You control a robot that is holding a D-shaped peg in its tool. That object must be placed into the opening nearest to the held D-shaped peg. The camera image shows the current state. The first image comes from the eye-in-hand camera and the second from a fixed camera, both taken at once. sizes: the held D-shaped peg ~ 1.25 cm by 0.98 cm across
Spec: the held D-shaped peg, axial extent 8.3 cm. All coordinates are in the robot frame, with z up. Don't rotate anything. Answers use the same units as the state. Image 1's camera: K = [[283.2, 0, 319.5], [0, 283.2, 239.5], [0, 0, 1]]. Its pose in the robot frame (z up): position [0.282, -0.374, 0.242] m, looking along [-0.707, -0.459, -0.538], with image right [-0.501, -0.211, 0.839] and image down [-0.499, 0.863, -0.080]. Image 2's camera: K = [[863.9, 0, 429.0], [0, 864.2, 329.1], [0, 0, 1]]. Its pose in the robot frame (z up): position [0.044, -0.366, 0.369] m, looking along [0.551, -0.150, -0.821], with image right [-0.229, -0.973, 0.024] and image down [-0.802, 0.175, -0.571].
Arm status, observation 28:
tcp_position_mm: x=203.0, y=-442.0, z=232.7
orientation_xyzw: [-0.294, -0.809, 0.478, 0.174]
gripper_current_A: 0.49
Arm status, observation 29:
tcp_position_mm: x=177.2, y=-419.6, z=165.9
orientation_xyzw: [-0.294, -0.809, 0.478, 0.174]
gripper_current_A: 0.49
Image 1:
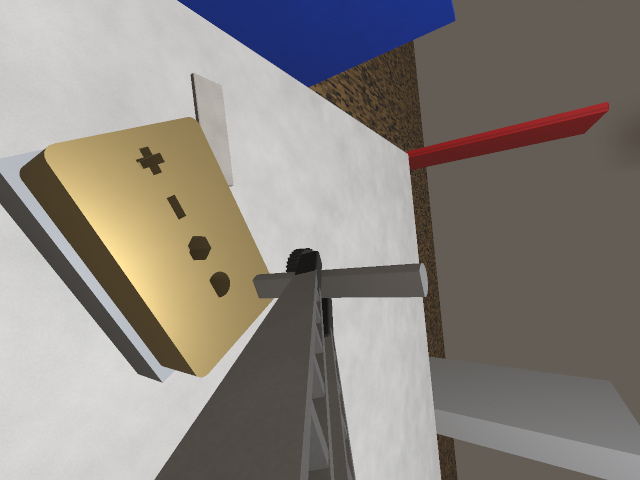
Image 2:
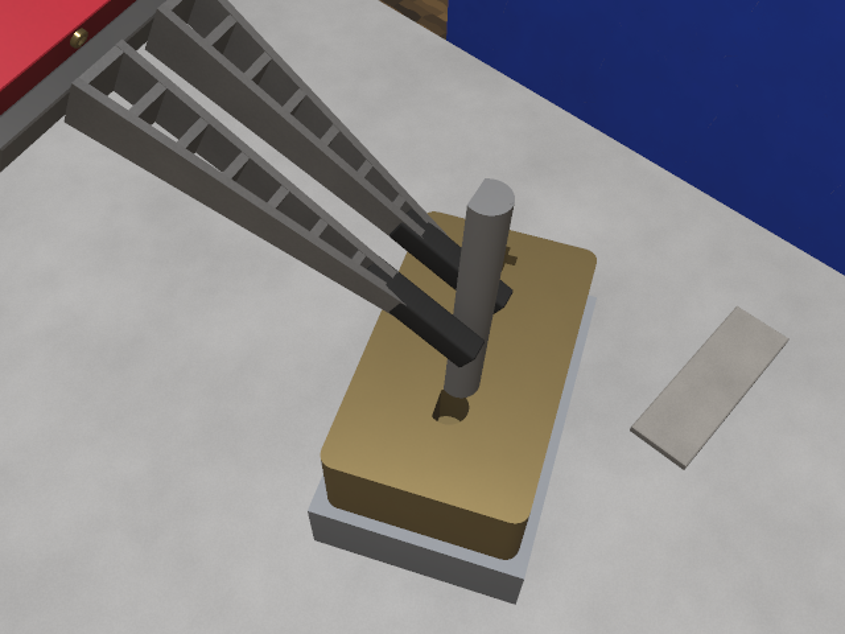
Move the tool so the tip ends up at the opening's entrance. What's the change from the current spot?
x=5.6, y=1.4, z=-25.3
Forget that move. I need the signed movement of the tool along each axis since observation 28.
x=-25.8, y=22.4, z=-66.8
